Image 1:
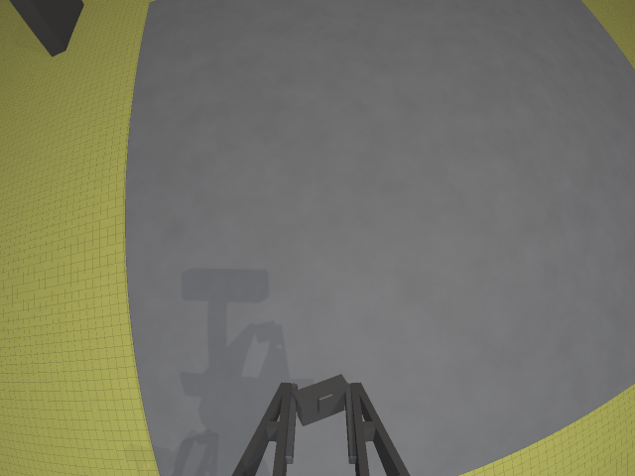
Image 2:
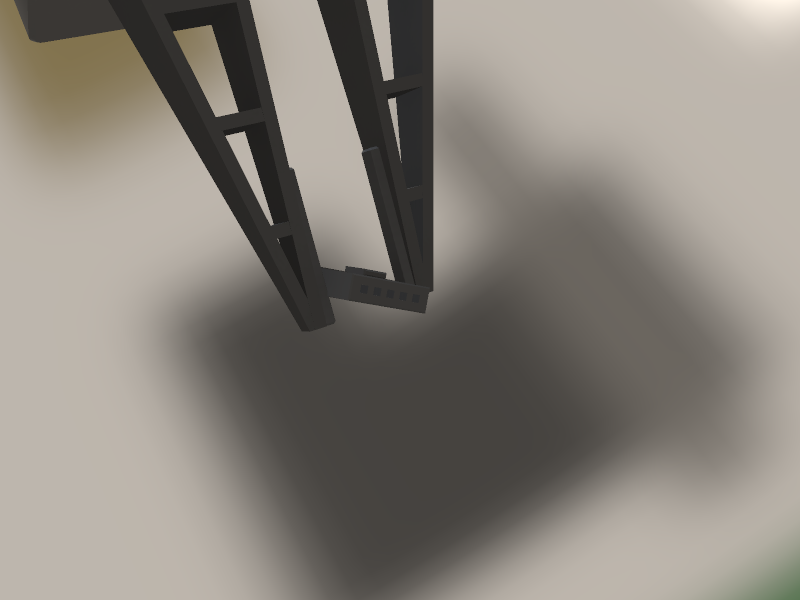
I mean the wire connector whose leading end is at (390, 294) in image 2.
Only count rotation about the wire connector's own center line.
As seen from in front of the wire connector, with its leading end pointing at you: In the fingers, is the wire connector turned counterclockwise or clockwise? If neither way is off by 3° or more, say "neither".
clockwise
